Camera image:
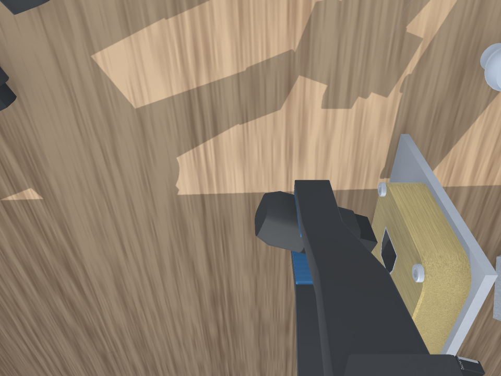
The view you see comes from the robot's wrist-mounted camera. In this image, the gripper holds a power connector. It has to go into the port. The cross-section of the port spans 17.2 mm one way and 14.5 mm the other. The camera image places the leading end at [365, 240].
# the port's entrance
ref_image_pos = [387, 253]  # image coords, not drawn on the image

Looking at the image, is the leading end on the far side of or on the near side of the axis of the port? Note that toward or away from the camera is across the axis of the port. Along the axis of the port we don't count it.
Near side
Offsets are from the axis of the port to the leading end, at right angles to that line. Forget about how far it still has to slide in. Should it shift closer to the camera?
No
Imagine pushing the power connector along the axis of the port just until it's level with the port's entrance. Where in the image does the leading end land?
[389, 240]
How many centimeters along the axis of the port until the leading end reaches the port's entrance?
1.07 cm
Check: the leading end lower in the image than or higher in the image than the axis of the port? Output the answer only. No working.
Higher
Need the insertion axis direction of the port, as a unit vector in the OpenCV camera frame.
[1.00, 0.00, 0.00]
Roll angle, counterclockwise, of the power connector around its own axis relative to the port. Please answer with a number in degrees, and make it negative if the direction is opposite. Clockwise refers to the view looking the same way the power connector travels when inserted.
1
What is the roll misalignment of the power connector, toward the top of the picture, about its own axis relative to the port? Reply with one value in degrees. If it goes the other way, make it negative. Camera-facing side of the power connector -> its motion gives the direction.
1
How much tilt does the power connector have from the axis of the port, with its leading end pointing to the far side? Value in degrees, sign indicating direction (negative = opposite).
14
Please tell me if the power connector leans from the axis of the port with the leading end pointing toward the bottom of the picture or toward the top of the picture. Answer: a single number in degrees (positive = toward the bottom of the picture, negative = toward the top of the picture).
13
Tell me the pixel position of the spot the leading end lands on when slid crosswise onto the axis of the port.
[363, 253]
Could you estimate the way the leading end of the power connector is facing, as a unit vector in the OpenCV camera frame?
[0.95, 0.25, 0.21]
